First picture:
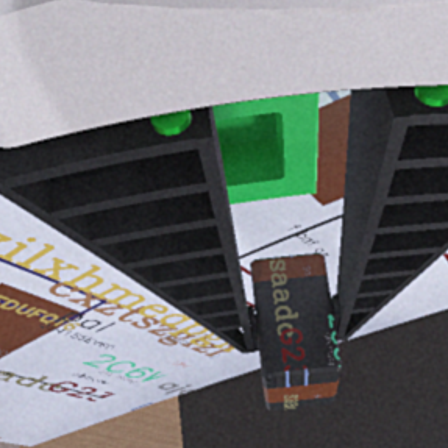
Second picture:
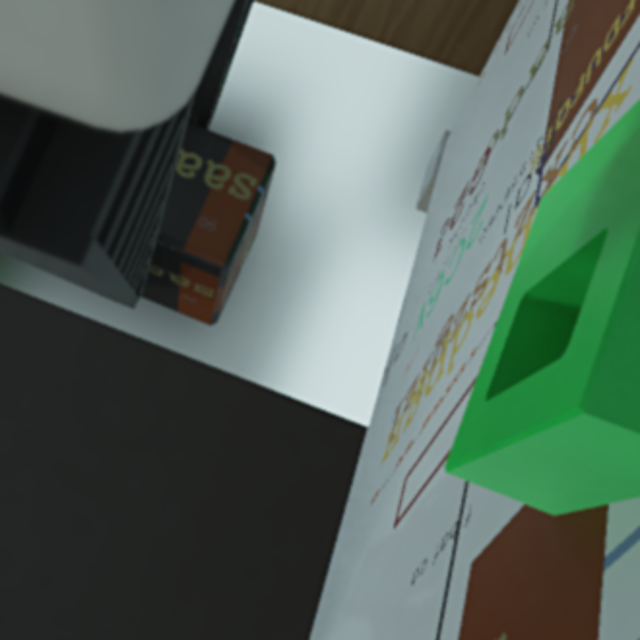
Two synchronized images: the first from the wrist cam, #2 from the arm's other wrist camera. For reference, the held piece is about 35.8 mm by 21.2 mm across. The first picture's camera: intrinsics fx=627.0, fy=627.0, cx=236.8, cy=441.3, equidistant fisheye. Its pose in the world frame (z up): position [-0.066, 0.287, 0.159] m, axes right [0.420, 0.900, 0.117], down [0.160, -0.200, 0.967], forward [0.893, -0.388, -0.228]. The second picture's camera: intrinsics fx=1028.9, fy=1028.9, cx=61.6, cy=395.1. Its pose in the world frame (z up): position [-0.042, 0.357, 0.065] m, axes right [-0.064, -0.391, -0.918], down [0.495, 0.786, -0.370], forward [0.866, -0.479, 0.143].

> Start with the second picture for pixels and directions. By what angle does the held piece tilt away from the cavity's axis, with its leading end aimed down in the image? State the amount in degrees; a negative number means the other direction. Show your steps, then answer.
Leading end at [244, 249]
10 mm back along its center line: [191, 228]
If it were straight, that would be at [190, 229]
The difference has a component of 1.5 px up in the image
At about 5.79 px/mm, that's 1.5 / 5.79 = 0.3 mm
Its back end leans asin(0.3 / 10) = 2° that way, so its leading end points down in the image
Final answer: +2

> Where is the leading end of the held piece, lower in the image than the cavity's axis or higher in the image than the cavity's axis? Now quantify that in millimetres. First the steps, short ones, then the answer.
Leading end at [244, 249], cavity at [541, 321]
Gap along the axis ≈ 49.5 mm
Pushed straight in, it lands at [523, 352]
Its miss has a component of 34.9 px down in the image
Scale that way ≈ 6.18 px/mm
Offset = 34.9 / 6.18 = 5.6 mm
Final answer: Lower, 5.6 mm

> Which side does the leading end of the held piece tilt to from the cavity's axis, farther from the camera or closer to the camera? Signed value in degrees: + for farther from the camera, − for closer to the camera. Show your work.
If it were straight, the held piece would be seen about 92° from end-on
It's seen about 93° from end-on
Its back end leans 93 - 92 = 1° farther from the camera, so its leading end points closer to the camera
Final answer: -1

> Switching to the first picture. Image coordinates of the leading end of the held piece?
[287, 282]

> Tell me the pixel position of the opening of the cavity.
[251, 151]

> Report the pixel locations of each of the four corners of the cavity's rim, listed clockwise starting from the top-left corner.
[212, 120], [282, 111], [285, 178], [224, 187]

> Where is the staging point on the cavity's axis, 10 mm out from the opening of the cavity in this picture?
[255, 174]

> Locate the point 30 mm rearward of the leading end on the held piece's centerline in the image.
[299, 375]

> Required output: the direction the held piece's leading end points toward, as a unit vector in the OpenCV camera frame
[-0.09, -0.97, 0.21]

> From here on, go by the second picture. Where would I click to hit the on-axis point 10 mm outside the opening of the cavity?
[481, 300]

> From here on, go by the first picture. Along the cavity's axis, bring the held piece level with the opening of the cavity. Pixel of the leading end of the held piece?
[265, 157]

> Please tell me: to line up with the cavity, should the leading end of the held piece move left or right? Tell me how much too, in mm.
Left, 4.3 mm

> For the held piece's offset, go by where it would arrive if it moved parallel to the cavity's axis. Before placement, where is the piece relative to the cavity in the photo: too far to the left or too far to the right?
It's too far to the right.
